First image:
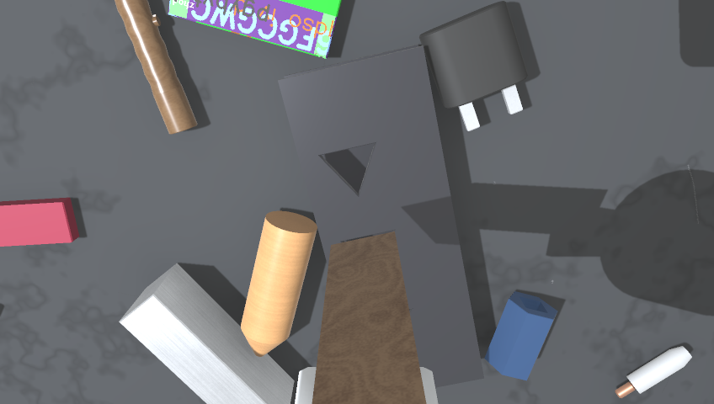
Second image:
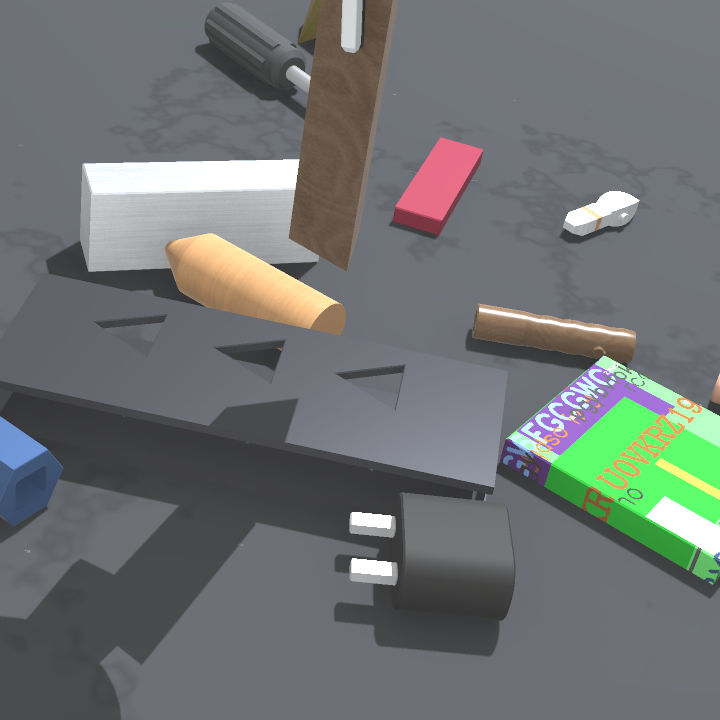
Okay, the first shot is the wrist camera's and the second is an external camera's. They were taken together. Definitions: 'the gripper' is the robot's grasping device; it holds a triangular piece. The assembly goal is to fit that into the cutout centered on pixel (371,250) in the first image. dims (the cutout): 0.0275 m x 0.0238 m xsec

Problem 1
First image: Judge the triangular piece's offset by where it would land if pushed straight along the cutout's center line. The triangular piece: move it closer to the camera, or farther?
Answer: Farther

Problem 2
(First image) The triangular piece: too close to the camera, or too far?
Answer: Too close

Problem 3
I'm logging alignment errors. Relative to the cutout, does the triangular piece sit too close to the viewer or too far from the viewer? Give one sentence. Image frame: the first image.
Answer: It sits too close to the viewer.

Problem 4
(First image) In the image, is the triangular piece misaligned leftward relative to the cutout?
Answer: Yes

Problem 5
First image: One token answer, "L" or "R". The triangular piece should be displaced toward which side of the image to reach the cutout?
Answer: R

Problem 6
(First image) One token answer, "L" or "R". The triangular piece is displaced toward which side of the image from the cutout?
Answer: L
